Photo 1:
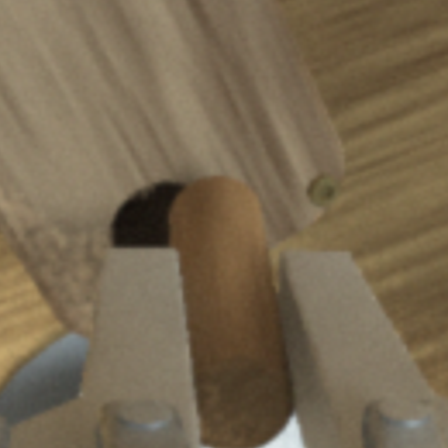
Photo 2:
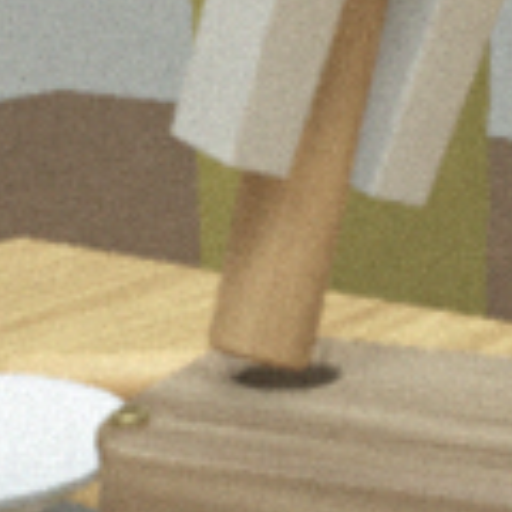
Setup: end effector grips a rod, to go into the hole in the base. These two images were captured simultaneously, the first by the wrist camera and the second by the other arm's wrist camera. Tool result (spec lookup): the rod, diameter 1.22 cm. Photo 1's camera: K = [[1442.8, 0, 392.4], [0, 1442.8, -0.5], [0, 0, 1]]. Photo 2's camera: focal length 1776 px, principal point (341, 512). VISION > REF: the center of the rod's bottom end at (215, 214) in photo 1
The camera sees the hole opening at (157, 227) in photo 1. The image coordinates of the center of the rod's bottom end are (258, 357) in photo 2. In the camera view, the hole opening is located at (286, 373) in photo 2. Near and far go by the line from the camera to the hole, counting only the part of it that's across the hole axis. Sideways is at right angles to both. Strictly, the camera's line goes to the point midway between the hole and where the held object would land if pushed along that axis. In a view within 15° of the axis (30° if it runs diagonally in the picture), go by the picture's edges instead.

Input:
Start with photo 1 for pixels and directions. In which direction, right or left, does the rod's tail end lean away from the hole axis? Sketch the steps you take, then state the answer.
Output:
Tip at (215, 214)
30 mm back along its center line: (230, 339)
If it were straight, that would be at (304, 333)
The difference has a component of 63.9 px left
At about 8.82 px/mm, that's 63.9 / 8.82 = 7.2 mm
Its tail end leans asin(7.2 / 30) = 14° that way, so its tip points right
Answer: Left

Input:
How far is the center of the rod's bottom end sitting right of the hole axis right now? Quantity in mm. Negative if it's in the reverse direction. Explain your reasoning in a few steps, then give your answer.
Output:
Tip at (215, 214), hole at (157, 227)
Gap along the axis ≈ 4.0 mm
Pushed straight in, it lands at (205, 200)
Its miss has a component of 54.1 px right
Scale that way ≈ 7.53 px/mm
Offset = 54.1 / 7.53 = 7.2 mm
Answer: +7.2

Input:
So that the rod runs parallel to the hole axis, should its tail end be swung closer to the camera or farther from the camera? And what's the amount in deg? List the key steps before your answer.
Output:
Tip at (215, 214)
30 mm back along its center line: (230, 339)
If it were straight, that would be at (304, 333)
The difference has a component of 32.1 px closer to the camera
At about 6.66 px/mm, that's 32.1 / 6.66 = 4.8 mm
Its tail end leans asin(4.8 / 30) = 9° that way, so its tip points farther from the camera
Answer: Farther, 9°
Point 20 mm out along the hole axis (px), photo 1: (208, 303)
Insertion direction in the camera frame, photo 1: [-0.45, -0.34, 0.83]
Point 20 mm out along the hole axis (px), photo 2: (282, 206)
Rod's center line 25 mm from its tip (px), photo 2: (303, 139)
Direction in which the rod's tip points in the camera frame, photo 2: [-0.21, 0.96, 0.18]
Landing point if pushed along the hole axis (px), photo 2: (259, 390)
